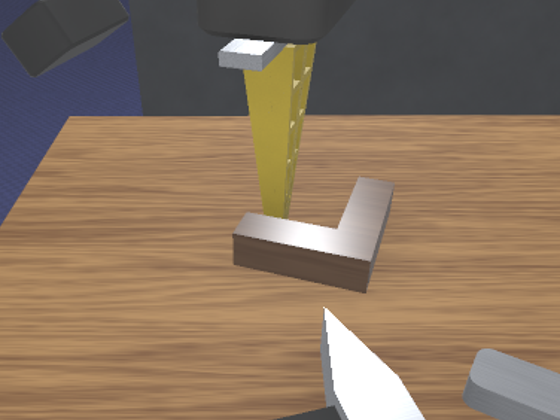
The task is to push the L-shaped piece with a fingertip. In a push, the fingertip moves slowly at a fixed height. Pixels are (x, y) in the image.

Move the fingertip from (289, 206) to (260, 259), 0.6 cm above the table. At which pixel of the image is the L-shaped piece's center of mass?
(332, 236)

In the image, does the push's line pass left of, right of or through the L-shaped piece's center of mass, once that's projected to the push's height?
Left of it

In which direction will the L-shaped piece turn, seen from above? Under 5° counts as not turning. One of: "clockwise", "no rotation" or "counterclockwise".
counterclockwise
